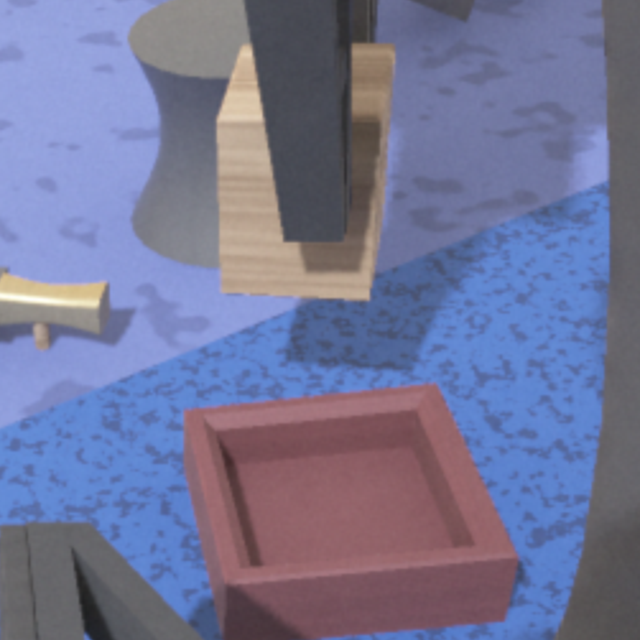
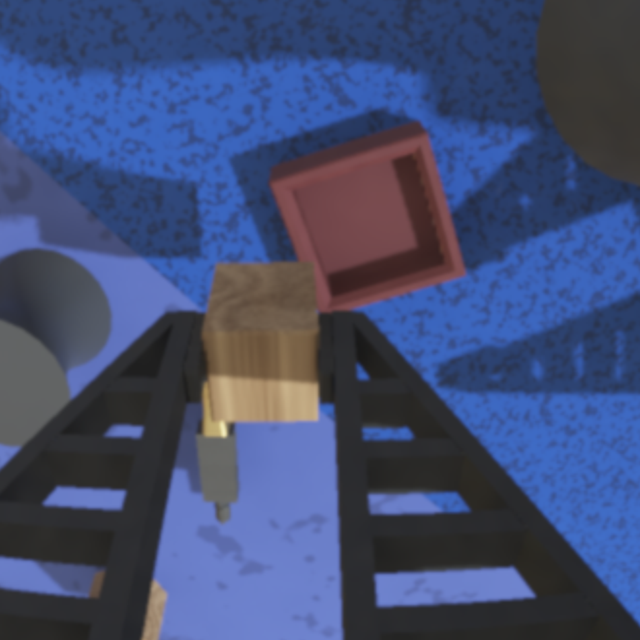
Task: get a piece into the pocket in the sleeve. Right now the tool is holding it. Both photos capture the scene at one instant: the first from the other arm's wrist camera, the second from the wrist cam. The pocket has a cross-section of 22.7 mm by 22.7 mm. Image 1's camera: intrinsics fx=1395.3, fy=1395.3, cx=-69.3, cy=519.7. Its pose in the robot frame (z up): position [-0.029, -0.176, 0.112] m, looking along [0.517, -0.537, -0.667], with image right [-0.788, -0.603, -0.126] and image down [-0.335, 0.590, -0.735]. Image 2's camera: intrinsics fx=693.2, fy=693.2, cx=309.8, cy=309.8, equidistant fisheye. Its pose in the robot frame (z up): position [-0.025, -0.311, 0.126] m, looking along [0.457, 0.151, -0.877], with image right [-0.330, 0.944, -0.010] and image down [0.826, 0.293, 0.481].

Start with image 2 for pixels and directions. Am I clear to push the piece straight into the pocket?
No. Tilt the piece's back end 2 degrees to the left, pivoting on its leading end. Roll it 19 degrees anticlockwise, as seen from its back end. Shift the piece 18.3 mm to the right and 6.5 mm toward the viewer. Then guide it straight in.
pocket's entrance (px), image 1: (338, 475)
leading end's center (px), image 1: (303, 258)
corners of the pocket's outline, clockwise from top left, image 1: (215, 421), (417, 399), (477, 536), (251, 558)
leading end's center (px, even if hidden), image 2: (266, 303)
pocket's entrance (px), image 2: (371, 230)
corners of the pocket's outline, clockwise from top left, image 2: (291, 193), (414, 154), (446, 267), (331, 301)
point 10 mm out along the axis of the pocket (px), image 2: (375, 253)
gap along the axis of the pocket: 15.3 mm
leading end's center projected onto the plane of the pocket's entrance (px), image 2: (271, 264)
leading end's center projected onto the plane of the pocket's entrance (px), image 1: (296, 369)

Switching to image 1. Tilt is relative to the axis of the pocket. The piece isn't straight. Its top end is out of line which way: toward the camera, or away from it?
toward

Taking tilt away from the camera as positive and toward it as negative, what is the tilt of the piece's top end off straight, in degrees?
-2°
